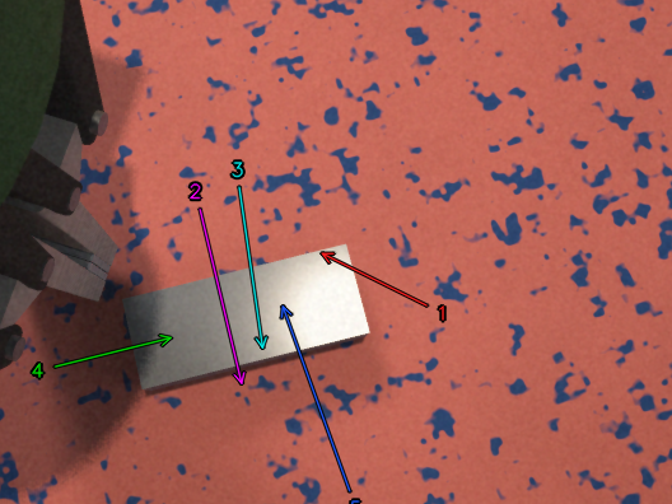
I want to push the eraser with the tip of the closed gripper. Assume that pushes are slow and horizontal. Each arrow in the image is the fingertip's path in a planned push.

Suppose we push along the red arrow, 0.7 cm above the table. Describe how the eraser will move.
It slides, and turns counterclockwise by about 25° (seen from above).
